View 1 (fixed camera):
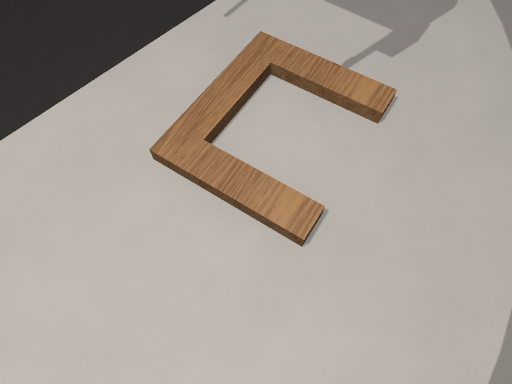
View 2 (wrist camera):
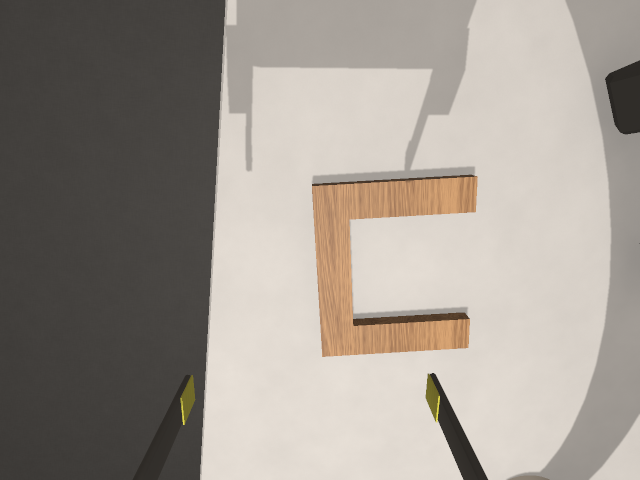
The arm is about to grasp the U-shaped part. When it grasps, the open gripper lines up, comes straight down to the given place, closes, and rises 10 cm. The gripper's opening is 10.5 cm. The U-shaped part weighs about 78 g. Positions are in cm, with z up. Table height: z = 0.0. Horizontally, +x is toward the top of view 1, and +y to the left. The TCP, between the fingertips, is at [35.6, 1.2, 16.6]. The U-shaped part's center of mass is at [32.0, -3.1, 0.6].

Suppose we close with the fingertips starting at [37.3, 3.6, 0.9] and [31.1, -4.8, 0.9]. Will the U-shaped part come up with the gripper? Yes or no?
Yes
